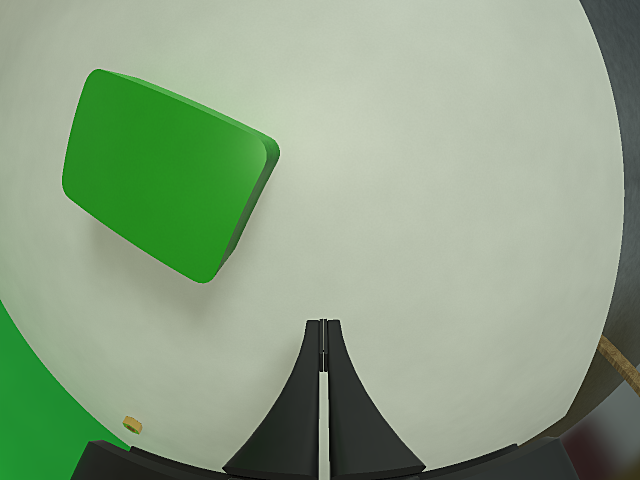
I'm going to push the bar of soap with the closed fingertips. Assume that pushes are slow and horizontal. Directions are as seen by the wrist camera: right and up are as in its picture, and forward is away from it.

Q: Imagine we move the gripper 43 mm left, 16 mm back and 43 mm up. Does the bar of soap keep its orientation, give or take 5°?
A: Yes
